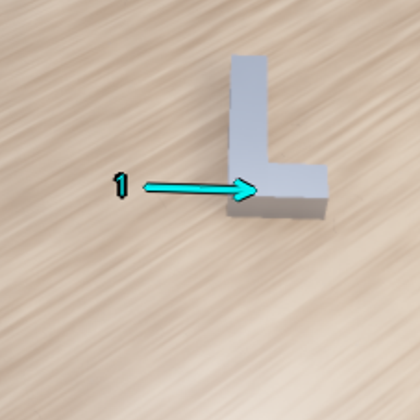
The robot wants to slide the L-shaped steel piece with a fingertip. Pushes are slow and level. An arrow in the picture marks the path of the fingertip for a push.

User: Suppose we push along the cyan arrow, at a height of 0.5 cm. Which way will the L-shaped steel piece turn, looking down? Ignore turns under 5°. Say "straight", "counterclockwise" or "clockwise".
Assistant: counterclockwise
